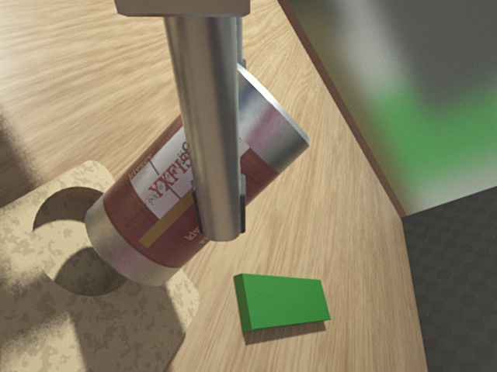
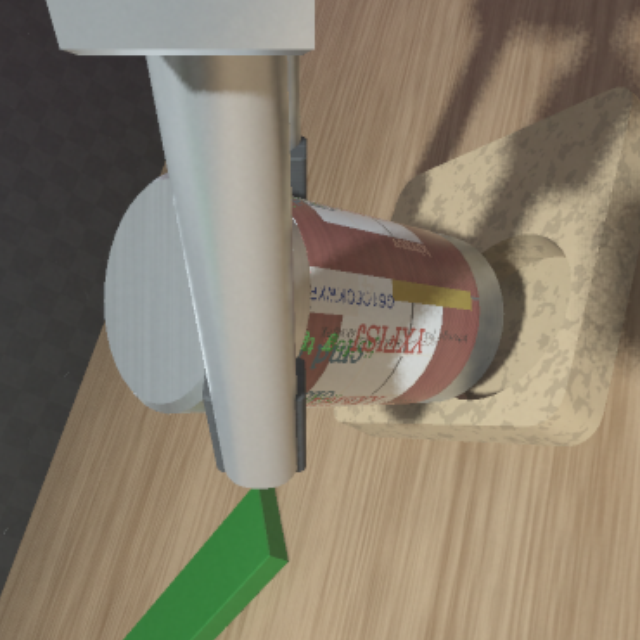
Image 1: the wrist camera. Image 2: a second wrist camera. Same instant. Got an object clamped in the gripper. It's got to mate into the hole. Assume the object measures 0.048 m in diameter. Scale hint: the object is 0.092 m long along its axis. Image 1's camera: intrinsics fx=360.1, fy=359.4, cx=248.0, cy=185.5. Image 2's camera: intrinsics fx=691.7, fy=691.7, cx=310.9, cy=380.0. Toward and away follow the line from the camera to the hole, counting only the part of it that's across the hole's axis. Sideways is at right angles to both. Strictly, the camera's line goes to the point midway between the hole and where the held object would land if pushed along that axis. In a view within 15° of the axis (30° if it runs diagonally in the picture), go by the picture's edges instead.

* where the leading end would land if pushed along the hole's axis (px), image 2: x=458, y=334
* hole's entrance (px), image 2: x=492, y=315
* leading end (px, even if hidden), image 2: x=432, y=319
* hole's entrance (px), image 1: x=91, y=238
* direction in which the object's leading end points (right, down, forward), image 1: [-0.71, 0.68, 0.16]
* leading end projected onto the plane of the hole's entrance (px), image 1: x=114, y=252

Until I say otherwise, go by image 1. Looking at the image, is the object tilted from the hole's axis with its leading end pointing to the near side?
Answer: yes

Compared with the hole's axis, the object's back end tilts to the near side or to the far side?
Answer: far side
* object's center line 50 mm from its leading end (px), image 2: x=310, y=307
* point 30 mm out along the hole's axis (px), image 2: x=416, y=268
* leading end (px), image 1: x=128, y=246
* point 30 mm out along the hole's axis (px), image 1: x=134, y=216
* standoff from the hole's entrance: 11 mm

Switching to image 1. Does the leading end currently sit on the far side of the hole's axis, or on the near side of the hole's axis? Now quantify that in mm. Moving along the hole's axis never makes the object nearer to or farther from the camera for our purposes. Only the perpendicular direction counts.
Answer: far side, 7 mm

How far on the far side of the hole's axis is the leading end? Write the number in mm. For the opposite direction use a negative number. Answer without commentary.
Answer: 7

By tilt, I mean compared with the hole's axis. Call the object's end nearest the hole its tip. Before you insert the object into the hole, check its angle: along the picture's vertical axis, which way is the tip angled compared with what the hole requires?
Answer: Down

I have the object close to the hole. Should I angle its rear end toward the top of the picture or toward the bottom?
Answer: Bottom
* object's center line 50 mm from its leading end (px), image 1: x=204, y=170

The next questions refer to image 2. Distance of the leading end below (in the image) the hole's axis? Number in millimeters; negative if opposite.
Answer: 10

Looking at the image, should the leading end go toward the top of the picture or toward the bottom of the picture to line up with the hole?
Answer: up
